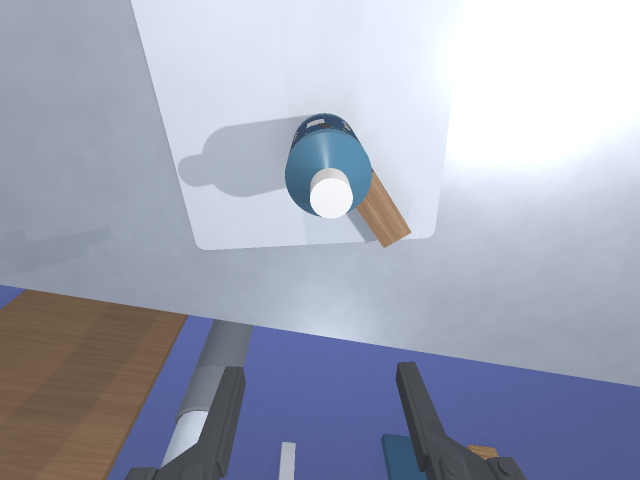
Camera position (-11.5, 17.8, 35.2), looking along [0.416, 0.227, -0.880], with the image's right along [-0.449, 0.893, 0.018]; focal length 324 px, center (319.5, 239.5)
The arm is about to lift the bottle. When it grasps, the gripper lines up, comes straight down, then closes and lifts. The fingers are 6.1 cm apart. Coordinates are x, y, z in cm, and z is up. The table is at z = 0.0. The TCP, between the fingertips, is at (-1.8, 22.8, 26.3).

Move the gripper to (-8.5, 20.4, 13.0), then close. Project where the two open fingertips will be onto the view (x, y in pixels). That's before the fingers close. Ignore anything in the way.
(282, 133) and (375, 131)

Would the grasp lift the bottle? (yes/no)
no
